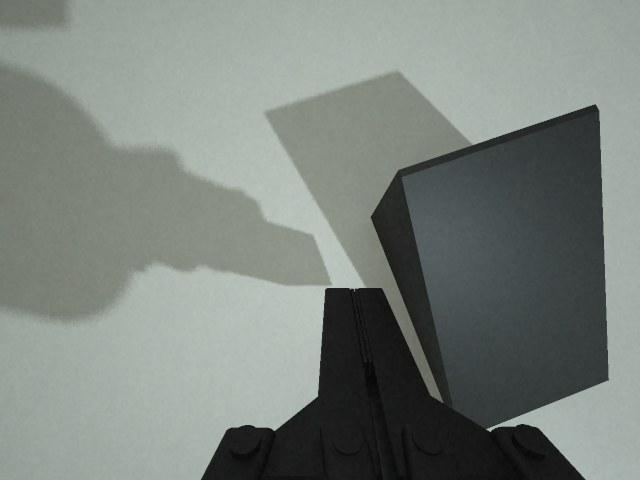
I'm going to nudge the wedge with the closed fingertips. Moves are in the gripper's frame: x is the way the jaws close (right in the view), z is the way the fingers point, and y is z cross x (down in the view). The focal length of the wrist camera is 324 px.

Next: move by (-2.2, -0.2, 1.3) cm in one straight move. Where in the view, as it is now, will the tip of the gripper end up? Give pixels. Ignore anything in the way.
(282, 280)

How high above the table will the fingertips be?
0.9 cm

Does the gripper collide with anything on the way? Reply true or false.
false
